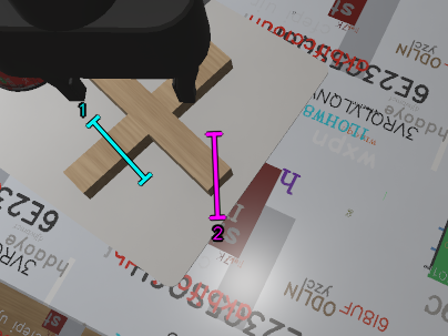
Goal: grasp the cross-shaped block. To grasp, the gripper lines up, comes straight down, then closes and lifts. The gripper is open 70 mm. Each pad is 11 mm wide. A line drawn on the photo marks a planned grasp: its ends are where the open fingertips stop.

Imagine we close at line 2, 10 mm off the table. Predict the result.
It slips out as the fingers close.
